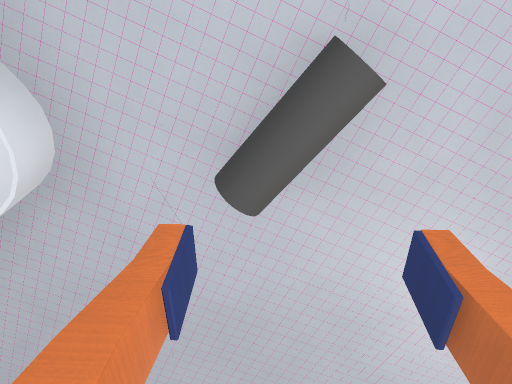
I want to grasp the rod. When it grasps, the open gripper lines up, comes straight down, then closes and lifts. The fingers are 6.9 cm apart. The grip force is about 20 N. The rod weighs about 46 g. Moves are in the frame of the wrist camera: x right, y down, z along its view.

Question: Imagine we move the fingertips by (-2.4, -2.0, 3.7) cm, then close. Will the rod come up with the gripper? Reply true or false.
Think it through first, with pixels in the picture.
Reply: Open fingertips: (155, 189) and (314, 192)
Their height above the table: 3.2 cm
Way in: clear.
Between the pads: nothing. They close 0.3 cm short of it.
Answer: false
